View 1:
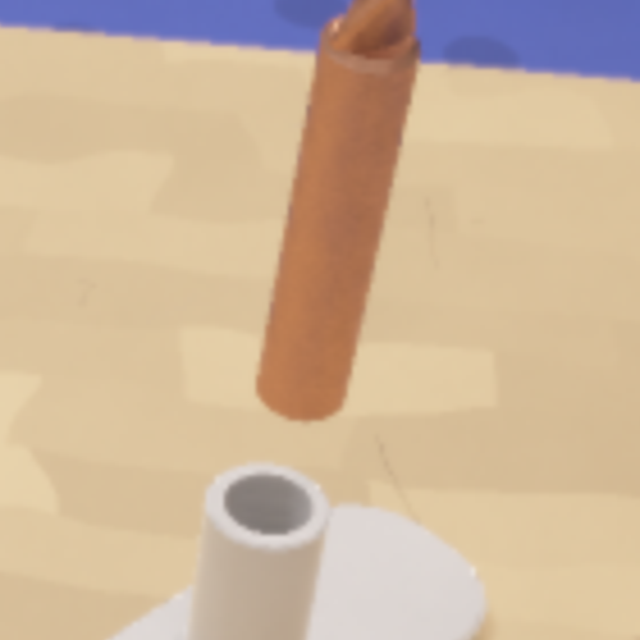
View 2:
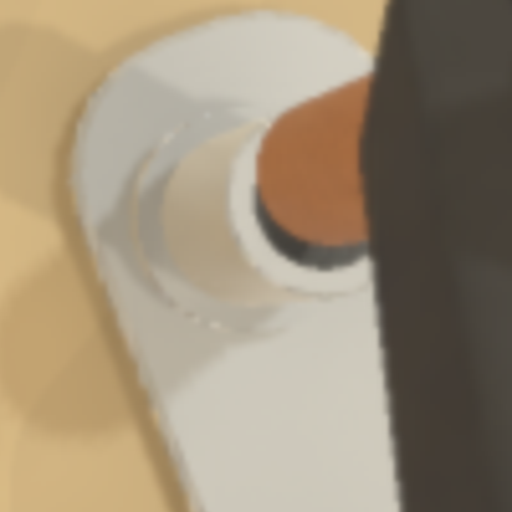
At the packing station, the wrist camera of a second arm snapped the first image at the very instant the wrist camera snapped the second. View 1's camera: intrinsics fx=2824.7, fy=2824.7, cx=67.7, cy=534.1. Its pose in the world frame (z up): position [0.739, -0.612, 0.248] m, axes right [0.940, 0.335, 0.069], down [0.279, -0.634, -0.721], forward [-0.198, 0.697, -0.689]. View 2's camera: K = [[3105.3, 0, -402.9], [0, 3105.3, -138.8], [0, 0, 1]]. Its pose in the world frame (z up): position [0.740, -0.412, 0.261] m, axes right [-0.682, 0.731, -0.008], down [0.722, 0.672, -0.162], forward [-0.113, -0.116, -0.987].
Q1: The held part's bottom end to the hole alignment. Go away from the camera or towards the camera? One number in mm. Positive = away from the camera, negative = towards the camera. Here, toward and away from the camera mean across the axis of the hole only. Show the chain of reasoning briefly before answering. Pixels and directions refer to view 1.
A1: View 1: leading end at [299, 396], hole at [268, 504]
View 2: leading end at [326, 172], hole at [322, 200]
Let g be the gap along the axis, d the offset away from view 1's camera, and s the offset to the right in view 1
s ≈ 1.5 mm
In view 1 it looks 11.7 mm out along the axis: 0.74 g + 0.68 d = 11.7
In view 2 it looks -1.7 mm across the axis (down is positive): 0.72 d + 0.69 s = -1.7
Solving: g = 19.3 mm, d = -3.8 mm
Answer: 3.8
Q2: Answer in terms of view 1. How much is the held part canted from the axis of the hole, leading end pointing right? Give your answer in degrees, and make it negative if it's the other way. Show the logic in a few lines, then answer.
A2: Leading end at [299, 396]
30 mm back along its center line: [344, 172]
If it were straight, that would be at [337, 166]
The difference has a component of 7.8 px right
At about 10.2 px/mm, that's 7.8 / 10.2 = 0.8 mm
Its back end leans asin(0.8 / 30) = 2° that way, so its leading end points left
Answer: -2
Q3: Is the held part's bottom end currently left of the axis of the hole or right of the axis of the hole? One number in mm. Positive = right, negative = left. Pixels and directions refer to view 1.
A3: 1.5
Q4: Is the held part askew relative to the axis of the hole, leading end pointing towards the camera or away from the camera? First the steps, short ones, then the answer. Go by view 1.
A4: If it were straight, the held part would be seen about 50° from end-on
It's seen about 48° from end-on
Its back end leans 50 - 48 = 2° towards the camera, so its leading end points away from the camera
Answer: Away
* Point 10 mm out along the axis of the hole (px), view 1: [279, 437]
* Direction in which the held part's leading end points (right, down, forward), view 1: [-0.09, 0.70, 0.71]
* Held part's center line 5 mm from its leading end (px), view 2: [341, 167]
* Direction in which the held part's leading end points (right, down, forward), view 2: [0.04, 0.15, 0.99]
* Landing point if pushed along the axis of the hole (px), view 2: [267, 189]
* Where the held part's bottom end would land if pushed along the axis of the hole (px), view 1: [277, 529]
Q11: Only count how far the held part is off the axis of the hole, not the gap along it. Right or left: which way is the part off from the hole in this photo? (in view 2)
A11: It's off to the left.
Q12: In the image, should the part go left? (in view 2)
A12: No
